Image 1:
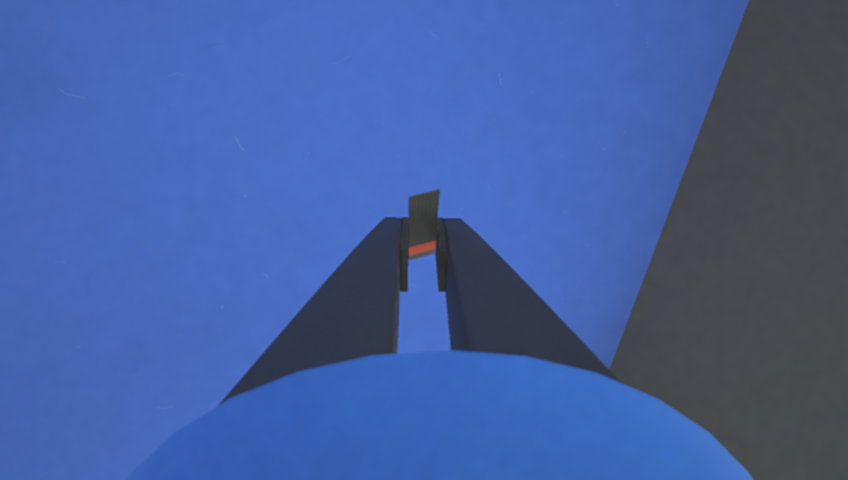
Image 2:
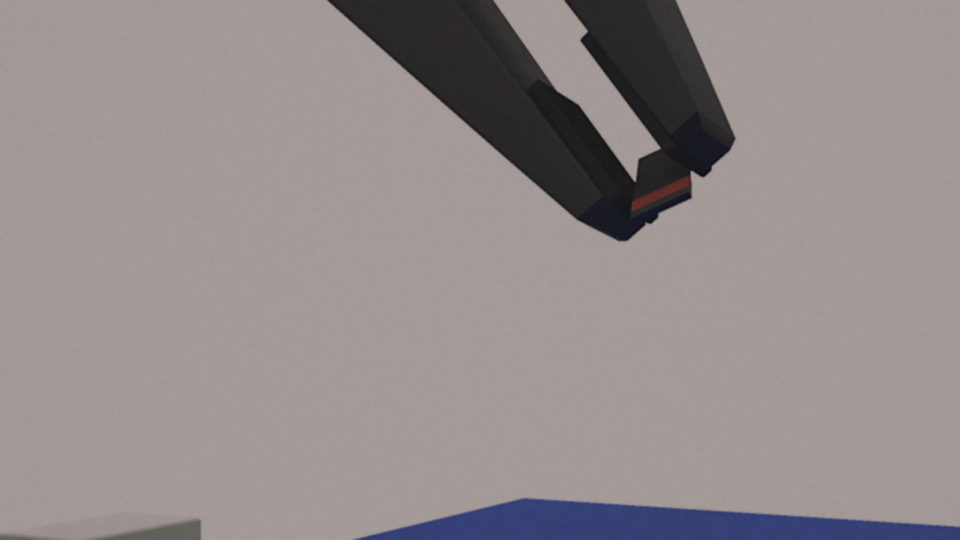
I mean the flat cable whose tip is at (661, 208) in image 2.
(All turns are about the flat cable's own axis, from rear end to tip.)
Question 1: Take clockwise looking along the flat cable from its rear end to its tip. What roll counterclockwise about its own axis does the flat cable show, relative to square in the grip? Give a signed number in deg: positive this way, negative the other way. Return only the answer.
17

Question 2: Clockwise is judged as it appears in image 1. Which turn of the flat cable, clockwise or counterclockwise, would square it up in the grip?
Clockwise

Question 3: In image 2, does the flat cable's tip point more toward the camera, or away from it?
Toward

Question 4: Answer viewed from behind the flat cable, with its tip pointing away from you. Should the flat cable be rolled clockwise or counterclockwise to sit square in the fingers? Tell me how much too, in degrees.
17 degrees clockwise

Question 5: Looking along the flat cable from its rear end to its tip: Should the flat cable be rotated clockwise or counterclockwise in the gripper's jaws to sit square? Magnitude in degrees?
17 degrees clockwise
